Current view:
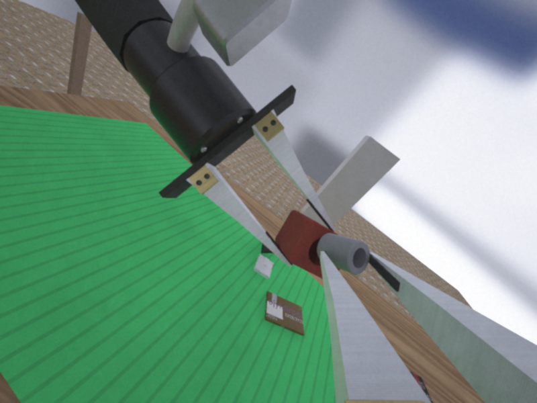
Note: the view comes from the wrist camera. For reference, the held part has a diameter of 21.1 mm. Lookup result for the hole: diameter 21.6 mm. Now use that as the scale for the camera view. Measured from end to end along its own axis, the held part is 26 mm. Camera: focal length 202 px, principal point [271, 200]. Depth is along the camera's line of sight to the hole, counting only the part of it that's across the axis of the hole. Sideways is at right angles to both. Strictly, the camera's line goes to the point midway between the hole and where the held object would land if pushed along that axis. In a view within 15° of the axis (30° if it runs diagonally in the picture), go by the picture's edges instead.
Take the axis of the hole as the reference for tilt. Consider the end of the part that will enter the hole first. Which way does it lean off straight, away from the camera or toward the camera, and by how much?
Toward the camera, 11°

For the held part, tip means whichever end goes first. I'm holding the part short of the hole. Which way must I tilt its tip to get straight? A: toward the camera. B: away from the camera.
B

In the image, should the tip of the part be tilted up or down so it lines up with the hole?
up

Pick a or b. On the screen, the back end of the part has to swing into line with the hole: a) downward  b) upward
a
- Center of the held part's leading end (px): [328, 247]
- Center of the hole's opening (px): [322, 252]
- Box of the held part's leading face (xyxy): [317, 233, 338, 262]
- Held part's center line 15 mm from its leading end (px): [345, 253]
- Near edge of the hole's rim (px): [312, 244]
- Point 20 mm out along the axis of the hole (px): [337, 264]
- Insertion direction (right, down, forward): [-0.22, -0.14, 0.97]
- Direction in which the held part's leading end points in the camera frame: [-0.51, -0.05, 0.86]
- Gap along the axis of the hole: 3.5 mm
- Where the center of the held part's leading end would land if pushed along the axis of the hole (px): [325, 245]
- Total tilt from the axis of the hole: 18°
